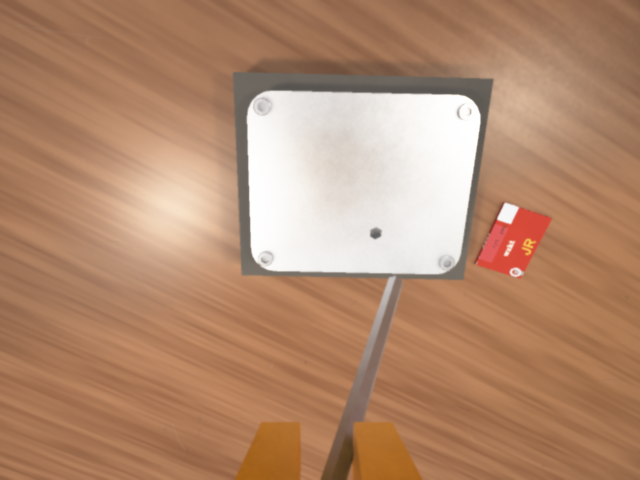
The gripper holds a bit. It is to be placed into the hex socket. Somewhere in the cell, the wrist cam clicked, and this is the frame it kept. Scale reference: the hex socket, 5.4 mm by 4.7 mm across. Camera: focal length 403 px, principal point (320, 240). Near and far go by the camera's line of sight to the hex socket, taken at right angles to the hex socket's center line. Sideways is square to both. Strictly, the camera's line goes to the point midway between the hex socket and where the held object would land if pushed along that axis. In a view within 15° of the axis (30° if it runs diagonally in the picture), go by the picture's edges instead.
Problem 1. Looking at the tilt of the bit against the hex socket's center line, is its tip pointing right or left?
right
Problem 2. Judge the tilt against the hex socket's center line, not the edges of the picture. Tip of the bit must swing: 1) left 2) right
1
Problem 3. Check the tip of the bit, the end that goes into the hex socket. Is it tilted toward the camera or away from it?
Toward the camera
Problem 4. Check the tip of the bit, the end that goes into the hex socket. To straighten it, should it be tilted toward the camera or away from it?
Away from it
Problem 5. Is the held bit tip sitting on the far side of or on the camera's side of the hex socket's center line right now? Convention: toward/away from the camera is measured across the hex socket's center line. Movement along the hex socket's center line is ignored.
far side
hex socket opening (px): (375, 233)
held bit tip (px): (395, 281)
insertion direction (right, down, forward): [0.00, -0.32, 0.95]
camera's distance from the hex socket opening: 16.2 cm
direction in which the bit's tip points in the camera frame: [0.33, -0.50, 0.80]
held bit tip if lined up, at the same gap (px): (395, 279)
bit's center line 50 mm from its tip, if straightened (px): (446, 399)
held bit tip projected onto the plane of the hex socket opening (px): (375, 234)
